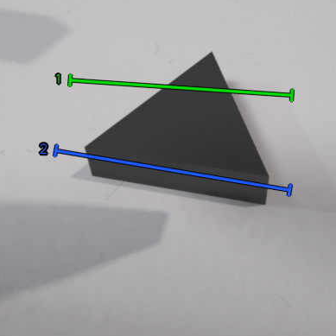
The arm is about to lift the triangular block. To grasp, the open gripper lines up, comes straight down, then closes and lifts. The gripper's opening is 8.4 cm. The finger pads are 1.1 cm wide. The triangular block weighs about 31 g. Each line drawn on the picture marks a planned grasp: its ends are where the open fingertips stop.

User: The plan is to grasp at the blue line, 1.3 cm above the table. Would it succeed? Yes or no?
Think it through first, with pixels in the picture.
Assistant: Open fingertips: (55, 150) and (289, 190)
Way in: clear.
The fingers overlap it by 0.3 cm from their tips.
Width at the pads: 6.5 cm
Once gripped, the pads press on it head-on.
Weight: about 31 g
Center of mass: (189, 134), 2.0 cm horizontally from the middle of where it's gripped
The pads can hold that.
Answer: Yes
